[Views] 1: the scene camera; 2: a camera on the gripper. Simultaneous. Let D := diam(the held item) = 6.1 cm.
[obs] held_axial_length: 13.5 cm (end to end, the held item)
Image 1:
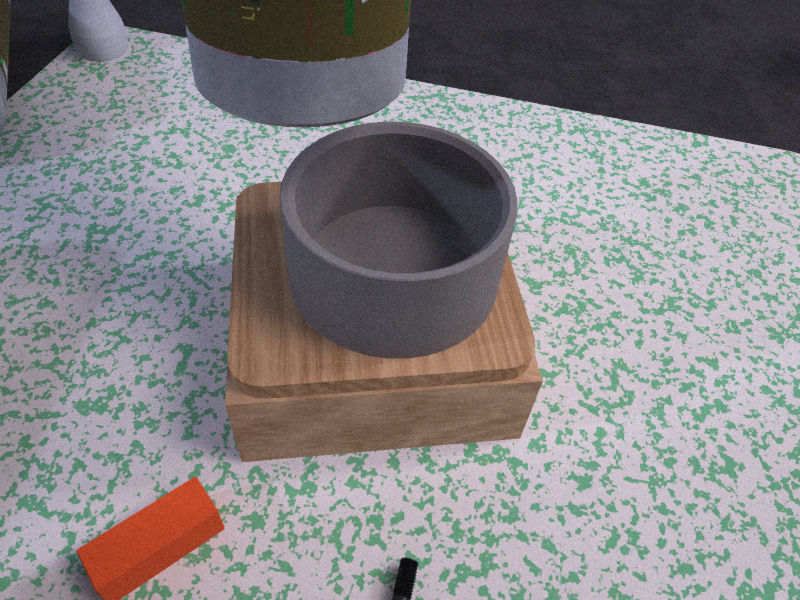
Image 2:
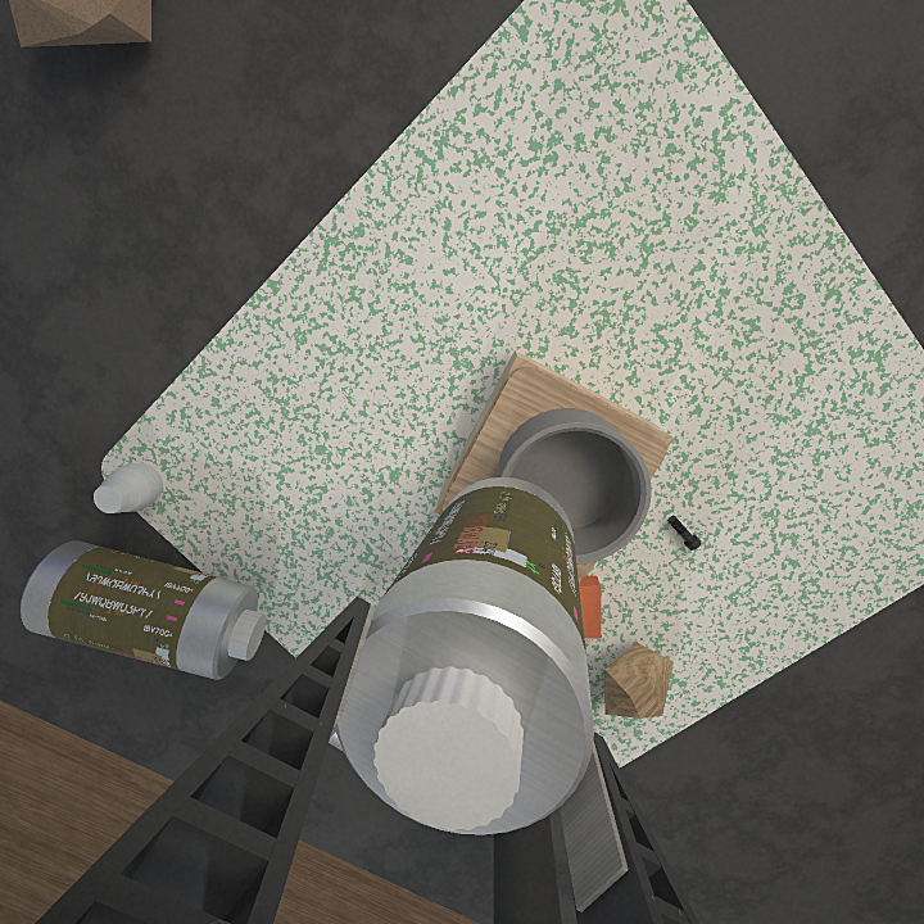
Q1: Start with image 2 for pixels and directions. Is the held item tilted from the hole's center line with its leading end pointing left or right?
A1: Right
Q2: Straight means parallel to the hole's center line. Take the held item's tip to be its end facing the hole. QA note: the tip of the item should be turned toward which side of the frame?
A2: Left
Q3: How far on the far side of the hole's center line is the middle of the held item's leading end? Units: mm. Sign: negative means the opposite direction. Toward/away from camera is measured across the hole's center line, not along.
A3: +5.4
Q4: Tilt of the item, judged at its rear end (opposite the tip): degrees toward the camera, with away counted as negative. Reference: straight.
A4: 6.1°
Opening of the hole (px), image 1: (399, 191)
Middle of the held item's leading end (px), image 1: (302, 81)
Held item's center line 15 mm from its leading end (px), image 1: (299, 29)
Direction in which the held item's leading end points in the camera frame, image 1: [-0.06, 0.74, 0.67]
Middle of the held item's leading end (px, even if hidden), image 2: (504, 542)
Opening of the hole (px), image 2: (574, 496)
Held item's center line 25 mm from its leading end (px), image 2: (499, 563)
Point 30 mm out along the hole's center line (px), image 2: (584, 520)
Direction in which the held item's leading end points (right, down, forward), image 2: [0.18, -0.21, 0.96]
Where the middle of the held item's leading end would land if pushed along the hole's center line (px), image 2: (503, 522)
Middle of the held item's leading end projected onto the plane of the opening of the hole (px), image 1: (306, 146)
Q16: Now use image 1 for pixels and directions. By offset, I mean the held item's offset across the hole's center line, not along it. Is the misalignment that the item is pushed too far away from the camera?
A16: Yes
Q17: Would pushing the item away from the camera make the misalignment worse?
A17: Yes
